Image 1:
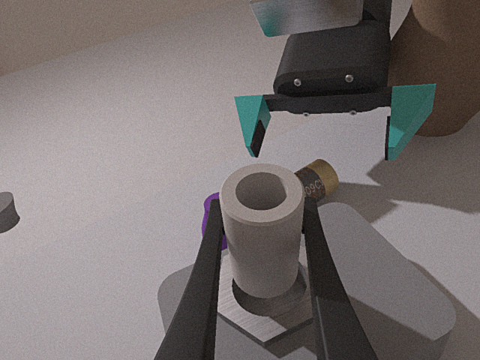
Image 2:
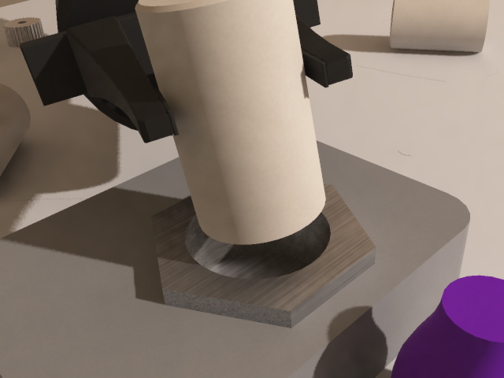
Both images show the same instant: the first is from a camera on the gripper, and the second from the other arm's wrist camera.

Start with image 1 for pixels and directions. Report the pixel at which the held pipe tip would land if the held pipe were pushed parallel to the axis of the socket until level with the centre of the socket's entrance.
[267, 277]
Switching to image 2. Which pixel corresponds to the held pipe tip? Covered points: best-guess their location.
[261, 205]
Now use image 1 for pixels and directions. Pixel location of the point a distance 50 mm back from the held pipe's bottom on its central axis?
[261, 194]
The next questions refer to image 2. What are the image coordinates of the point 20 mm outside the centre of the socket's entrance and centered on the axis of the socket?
[253, 161]
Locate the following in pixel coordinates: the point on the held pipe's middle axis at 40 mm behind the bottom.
[224, 44]
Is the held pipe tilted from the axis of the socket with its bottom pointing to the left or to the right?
right
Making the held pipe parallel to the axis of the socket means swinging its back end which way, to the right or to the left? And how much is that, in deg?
right, 9°
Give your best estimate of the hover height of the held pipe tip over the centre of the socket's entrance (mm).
8.6 mm
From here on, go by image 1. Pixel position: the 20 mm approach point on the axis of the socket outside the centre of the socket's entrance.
[262, 254]
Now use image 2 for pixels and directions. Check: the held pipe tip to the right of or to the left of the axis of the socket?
right
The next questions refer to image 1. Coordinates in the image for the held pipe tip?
[264, 266]
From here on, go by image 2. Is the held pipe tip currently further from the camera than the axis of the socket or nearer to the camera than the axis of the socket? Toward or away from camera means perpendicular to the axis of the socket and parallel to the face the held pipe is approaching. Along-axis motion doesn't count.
nearer
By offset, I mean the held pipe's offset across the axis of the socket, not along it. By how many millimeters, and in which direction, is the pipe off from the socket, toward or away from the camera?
1.7 mm toward the camera
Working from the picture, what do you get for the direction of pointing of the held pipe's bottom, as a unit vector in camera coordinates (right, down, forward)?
[0.20, 0.86, 0.48]
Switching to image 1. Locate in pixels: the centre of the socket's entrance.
[268, 280]
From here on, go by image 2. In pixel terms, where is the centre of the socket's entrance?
[257, 230]
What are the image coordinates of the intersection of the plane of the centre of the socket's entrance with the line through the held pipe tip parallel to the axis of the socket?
[262, 234]
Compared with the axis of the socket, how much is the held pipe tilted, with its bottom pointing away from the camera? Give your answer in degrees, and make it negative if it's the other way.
-3
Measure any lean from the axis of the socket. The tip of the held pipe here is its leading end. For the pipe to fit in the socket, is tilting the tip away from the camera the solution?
Yes
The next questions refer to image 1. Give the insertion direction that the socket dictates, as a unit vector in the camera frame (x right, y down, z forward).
[0.19, 0.76, 0.62]
